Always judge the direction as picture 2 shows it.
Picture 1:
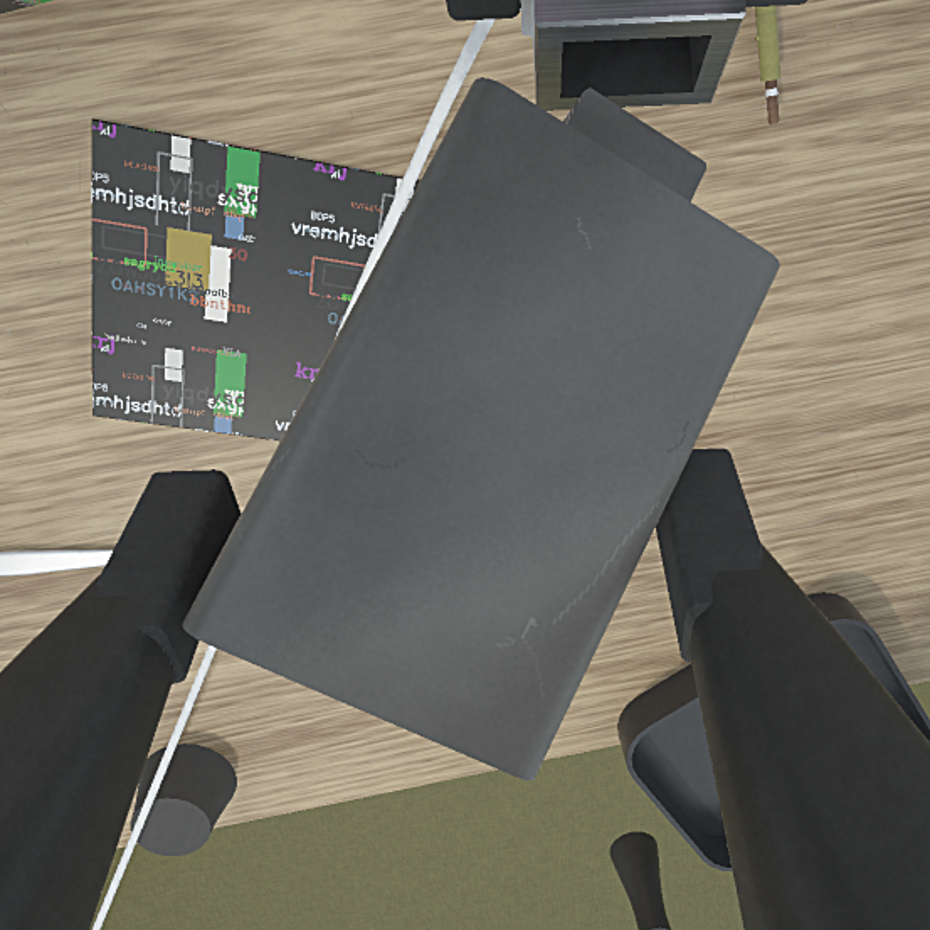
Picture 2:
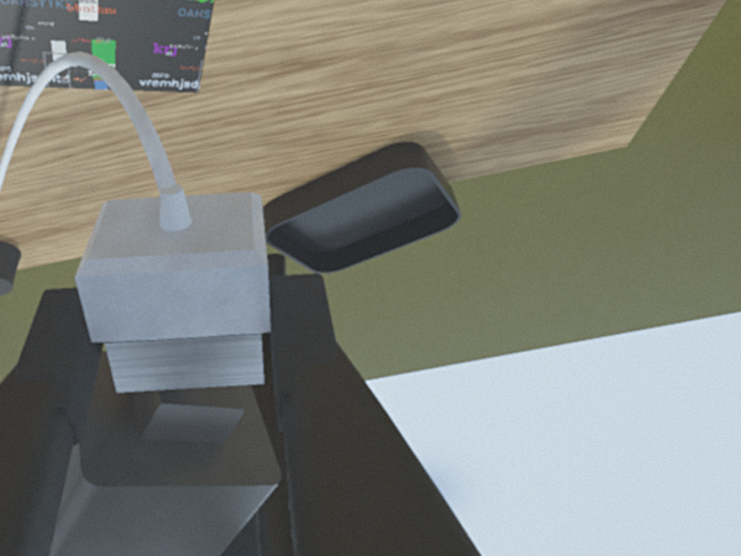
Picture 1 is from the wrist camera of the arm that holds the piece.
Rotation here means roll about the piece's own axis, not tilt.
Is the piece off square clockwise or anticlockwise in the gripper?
Anticlockwise
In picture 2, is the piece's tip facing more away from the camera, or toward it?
Toward
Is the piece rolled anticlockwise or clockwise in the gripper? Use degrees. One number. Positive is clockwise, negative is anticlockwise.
-16
